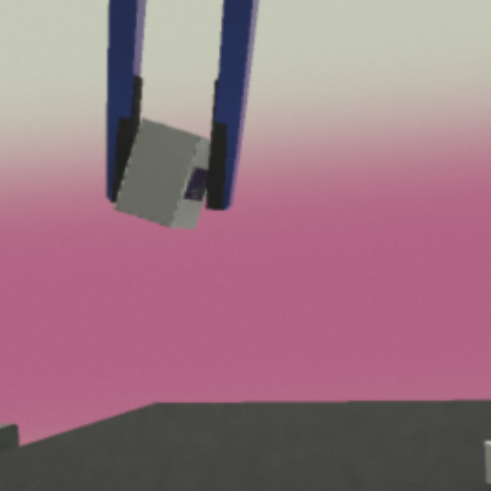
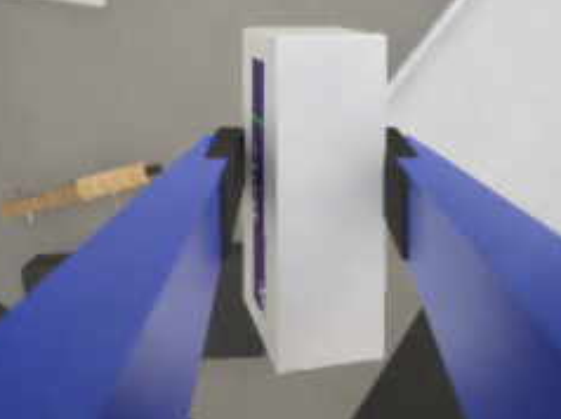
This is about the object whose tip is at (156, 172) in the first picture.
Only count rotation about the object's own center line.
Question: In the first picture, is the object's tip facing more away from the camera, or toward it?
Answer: toward
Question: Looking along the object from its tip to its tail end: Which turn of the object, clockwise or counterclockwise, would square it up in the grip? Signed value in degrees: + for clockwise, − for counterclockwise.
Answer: -14
